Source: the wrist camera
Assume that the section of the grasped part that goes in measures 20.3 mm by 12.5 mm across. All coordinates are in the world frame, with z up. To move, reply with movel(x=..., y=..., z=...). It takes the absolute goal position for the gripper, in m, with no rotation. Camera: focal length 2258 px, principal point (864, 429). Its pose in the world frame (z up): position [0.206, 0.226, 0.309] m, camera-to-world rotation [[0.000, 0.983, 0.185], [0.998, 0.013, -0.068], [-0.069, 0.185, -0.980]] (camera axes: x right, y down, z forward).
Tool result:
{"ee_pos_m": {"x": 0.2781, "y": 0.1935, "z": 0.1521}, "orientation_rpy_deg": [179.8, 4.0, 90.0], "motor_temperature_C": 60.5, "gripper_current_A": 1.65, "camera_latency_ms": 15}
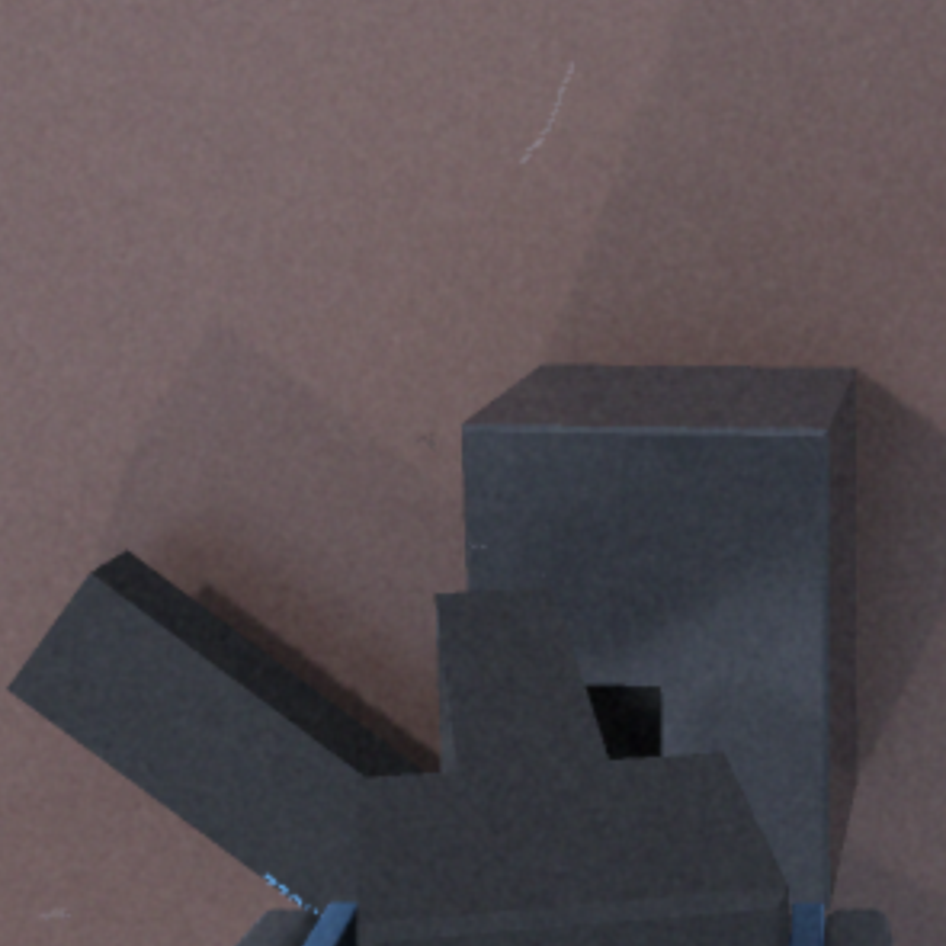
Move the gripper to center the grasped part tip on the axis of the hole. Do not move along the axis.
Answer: movel(x=0.2950, y=0.2017, z=0.1521)
